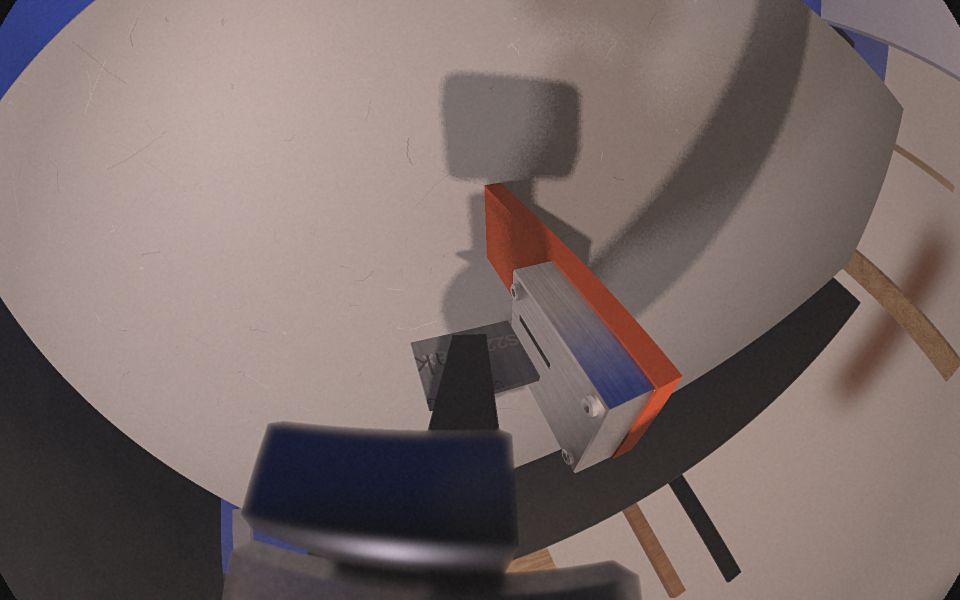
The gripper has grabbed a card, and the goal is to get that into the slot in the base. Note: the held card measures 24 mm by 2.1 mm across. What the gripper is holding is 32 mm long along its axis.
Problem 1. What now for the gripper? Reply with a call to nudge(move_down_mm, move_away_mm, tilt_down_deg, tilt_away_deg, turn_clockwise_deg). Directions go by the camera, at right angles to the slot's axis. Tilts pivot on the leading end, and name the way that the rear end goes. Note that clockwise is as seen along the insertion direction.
nudge(-1.5, 12.5, 2, 3, 0)
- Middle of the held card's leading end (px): (522, 348)
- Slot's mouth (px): (533, 340)
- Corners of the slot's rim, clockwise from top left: (519, 314), (550, 364), (549, 369), (519, 319)
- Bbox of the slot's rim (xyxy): [519, 314, 550, 369]
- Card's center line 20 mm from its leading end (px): (459, 365)
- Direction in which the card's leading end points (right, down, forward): [0.94, -0.20, 0.26]

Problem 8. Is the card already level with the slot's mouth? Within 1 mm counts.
No
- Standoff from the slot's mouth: 8.5 mm
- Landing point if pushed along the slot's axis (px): (547, 340)
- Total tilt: 3 deg
